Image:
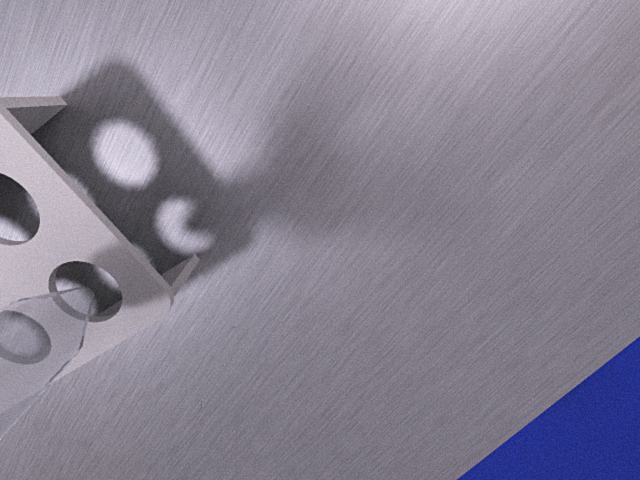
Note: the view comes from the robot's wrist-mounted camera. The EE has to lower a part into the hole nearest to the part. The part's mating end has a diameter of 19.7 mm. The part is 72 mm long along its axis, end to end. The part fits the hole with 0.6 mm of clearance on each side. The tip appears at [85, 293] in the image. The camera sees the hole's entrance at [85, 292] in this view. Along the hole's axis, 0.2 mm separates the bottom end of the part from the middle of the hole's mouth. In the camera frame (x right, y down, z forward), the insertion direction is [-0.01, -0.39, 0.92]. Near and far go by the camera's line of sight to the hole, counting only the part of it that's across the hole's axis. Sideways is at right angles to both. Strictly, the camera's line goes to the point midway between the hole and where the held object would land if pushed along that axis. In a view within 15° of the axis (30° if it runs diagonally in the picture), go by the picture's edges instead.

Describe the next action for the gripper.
It's lined up and straight, so slide it straight in.
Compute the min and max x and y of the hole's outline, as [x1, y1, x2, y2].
[48, 261, 122, 322]
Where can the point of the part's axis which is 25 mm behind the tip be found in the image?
[19, 352]
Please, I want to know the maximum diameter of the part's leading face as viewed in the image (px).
18 px
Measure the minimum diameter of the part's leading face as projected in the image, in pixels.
13 px
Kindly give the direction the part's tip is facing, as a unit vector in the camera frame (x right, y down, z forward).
[-0.01, -0.39, 0.92]
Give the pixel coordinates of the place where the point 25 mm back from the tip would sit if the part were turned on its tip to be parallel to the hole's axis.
[19, 352]
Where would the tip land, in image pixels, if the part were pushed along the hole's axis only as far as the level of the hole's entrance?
[85, 293]
